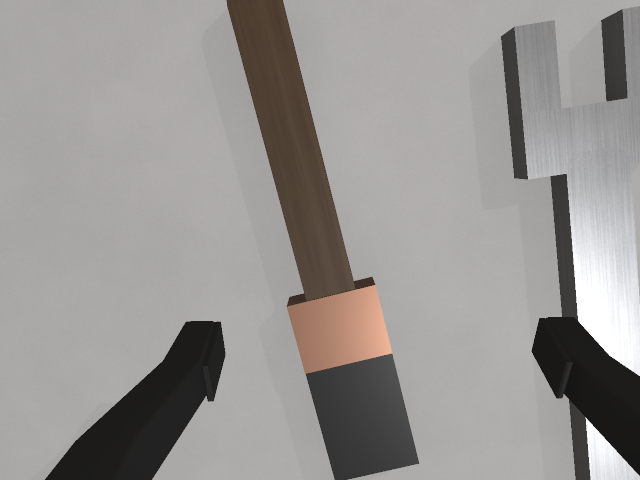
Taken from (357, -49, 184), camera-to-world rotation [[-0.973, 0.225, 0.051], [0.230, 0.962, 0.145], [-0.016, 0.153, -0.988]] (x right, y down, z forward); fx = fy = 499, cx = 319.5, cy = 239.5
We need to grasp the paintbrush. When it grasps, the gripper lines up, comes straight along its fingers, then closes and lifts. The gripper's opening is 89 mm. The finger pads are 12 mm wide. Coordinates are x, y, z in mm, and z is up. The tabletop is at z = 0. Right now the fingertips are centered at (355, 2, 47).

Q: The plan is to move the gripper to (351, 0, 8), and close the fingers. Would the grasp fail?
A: No

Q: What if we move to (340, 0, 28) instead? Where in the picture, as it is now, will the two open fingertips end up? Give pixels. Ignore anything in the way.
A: (278, 300) and (556, 297)
